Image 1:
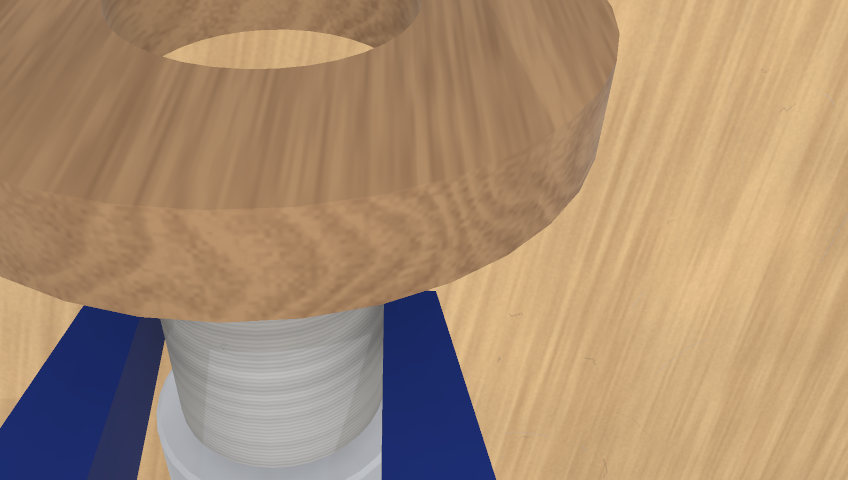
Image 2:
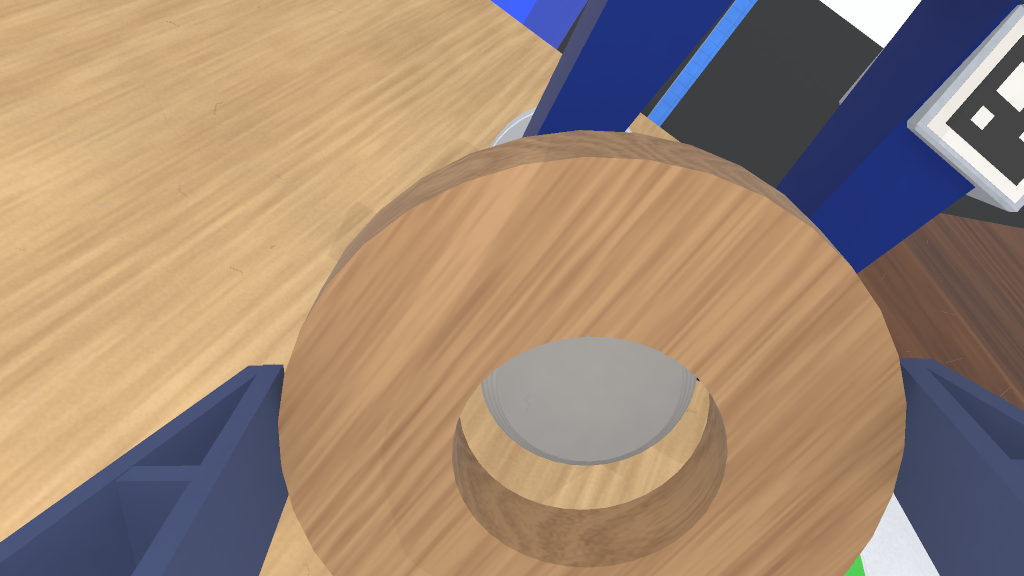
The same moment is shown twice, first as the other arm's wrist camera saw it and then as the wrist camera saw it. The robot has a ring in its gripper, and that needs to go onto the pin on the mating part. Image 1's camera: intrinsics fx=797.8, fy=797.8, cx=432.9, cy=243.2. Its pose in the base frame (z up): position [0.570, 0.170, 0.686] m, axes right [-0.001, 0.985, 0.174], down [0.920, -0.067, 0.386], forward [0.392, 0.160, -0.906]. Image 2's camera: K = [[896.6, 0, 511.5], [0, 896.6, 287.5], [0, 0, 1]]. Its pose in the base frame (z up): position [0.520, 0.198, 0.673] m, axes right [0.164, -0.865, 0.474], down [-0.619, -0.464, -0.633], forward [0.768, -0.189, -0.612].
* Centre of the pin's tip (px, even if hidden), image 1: [261, 159]
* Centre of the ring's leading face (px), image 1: [274, 92]
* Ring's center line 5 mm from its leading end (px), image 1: [269, 41]
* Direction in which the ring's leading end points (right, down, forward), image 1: [-0.05, 0.76, 0.64]
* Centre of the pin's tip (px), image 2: [589, 383]
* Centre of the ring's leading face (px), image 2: [583, 407]
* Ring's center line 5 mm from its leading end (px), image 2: [586, 434]
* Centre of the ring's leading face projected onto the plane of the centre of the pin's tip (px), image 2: [579, 371]
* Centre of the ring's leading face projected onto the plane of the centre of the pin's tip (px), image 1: [280, 163]
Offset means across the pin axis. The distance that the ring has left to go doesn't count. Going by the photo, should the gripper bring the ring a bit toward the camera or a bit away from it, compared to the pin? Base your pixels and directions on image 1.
A bit away from the camera, 0.9 mm.
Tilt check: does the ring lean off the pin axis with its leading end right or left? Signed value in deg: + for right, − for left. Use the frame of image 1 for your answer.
0
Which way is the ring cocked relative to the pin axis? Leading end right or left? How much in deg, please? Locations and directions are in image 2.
0 deg
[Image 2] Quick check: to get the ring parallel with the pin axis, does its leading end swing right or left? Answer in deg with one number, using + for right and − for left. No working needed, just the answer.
0
